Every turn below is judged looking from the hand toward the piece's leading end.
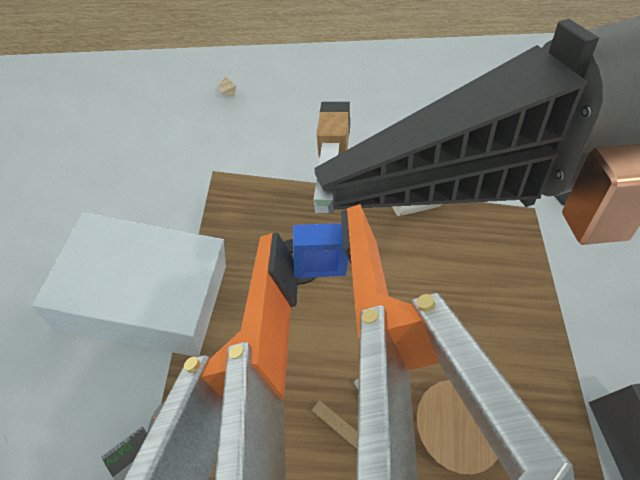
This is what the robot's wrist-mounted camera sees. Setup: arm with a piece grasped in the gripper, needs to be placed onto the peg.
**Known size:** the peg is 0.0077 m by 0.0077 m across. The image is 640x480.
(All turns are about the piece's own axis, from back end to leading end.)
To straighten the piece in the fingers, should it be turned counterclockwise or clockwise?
Counterclockwise
